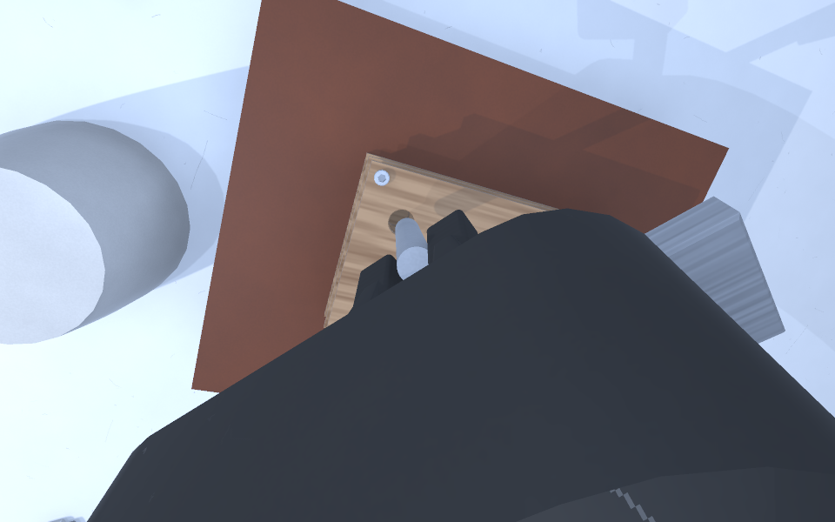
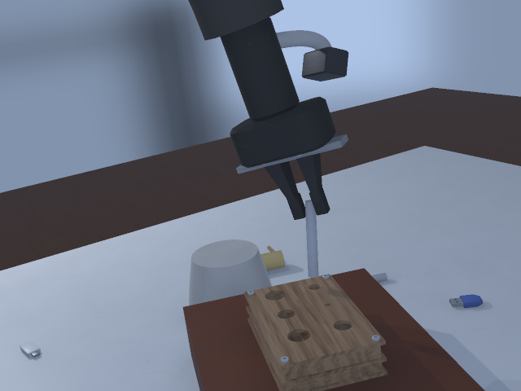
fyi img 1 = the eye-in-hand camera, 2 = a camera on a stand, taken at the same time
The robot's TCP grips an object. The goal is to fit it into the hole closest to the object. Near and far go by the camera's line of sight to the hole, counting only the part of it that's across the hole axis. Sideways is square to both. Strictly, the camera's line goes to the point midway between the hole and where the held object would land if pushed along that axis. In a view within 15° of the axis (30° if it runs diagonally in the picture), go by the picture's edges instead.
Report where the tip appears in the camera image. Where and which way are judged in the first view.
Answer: (407, 229)

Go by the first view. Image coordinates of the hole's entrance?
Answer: (401, 222)

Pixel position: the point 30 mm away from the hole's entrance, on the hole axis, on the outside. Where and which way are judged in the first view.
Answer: (413, 243)

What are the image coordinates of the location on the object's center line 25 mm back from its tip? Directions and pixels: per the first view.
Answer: (409, 239)

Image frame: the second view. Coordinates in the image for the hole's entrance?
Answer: (314, 286)

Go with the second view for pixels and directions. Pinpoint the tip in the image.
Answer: (313, 276)

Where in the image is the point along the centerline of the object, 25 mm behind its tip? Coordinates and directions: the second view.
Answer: (312, 249)

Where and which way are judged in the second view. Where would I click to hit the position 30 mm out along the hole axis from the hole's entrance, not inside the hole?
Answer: (311, 257)

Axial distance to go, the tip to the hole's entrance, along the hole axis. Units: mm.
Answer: 11.1 mm

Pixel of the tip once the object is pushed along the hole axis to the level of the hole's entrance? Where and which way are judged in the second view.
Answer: (314, 287)

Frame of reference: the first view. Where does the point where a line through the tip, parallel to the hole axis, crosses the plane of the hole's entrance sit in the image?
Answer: (403, 222)

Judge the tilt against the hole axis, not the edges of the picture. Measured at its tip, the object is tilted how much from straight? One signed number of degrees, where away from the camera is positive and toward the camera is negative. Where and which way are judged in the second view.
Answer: -10°

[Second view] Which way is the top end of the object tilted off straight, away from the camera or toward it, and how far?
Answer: Away from the camera, 10 degrees

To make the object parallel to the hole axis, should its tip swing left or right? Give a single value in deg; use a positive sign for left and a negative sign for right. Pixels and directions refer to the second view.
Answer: -3

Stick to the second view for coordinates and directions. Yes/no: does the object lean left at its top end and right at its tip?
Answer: no

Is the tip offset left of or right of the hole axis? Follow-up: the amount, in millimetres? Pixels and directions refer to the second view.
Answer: 0.2 mm right

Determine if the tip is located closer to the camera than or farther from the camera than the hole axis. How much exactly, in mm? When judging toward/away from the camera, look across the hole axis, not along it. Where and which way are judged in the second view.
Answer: 0.5 mm closer

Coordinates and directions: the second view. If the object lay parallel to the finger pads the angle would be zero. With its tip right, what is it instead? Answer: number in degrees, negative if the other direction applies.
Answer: -13
